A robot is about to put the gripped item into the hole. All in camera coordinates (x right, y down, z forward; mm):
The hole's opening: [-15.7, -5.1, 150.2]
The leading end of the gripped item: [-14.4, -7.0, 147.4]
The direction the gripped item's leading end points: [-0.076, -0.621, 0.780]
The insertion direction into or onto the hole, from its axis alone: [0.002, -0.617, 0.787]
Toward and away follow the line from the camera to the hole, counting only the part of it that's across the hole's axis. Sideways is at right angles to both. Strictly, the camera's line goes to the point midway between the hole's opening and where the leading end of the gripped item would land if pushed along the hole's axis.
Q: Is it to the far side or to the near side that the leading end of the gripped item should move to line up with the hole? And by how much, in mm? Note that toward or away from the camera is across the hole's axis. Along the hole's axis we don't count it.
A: 3.4 mm to the far side
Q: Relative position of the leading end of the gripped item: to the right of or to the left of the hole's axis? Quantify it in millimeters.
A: 0.7 mm right
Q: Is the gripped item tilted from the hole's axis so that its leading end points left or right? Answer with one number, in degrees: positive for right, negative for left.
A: -4
